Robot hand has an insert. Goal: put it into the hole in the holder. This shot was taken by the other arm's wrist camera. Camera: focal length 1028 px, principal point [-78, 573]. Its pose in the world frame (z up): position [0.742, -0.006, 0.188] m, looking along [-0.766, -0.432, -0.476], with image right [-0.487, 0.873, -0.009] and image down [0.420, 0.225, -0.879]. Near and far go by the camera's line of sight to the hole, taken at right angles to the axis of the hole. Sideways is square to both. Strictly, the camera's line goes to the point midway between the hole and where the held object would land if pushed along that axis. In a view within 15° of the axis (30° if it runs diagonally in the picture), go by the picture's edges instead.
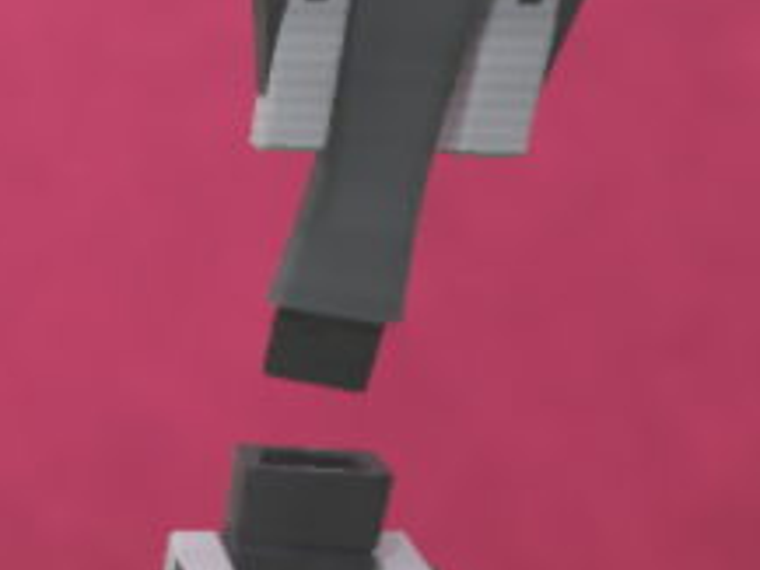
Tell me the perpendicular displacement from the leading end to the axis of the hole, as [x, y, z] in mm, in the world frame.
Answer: [-4.6, 0.8, -0.3]
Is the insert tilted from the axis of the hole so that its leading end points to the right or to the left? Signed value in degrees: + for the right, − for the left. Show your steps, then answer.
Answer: Leading end at [314, 378]
30 mm back along its center line: [386, 105]
If it were straight, that would be at [364, 101]
The difference has a component of 22.6 px to the right
At about 10.23 px/mm, that's 22.6 / 10.23 = 2.2 mm
Its rear end leans asin(2.2 / 30) = 4° that way, so its leading end points to the left
So: -4
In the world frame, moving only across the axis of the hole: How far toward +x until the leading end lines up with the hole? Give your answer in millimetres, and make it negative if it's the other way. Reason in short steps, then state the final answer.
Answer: Move to the right ≈ 1.4 mm, along [-0.13, 0.99, 0.00]
Move away from the viewer ≈ 4.5 mm, along [-0.99, -0.13, -0.08]
x: 1.4 × -0.13 + 4.5 × -0.99 = -4.6 mm
So: -4.6
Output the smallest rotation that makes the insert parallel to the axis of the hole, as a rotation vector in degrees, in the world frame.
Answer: [5, -8, 0]
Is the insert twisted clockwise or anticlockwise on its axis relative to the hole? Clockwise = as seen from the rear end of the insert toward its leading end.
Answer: clockwise
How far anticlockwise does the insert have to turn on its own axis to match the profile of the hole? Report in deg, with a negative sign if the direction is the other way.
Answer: 17
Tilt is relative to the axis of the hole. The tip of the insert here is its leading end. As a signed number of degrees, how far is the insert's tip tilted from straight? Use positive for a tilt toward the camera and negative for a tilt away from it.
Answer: -8°
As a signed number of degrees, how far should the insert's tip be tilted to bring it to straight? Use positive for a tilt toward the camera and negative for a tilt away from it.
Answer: +8°
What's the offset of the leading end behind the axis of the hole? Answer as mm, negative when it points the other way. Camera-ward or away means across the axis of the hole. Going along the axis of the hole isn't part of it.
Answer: -4.5
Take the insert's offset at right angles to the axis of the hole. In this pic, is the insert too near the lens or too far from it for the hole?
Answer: Too near
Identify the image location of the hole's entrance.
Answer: [311, 458]
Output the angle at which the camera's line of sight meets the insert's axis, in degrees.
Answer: 69 deg
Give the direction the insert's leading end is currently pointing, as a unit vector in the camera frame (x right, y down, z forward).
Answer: [-0.04, 0.83, 0.56]
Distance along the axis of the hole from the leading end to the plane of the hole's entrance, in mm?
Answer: 11.2 mm
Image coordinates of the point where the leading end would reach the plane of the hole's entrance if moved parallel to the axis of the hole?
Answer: [298, 467]
